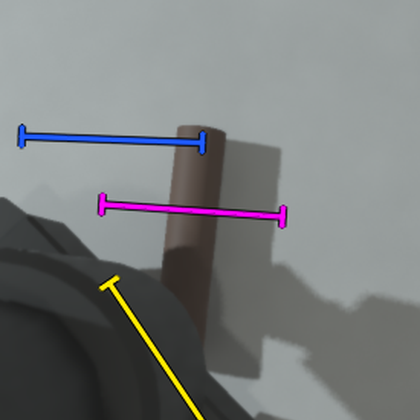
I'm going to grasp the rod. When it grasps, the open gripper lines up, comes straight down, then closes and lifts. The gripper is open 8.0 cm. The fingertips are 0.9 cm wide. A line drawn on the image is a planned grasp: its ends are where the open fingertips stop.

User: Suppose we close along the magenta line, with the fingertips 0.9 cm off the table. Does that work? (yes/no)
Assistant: yes
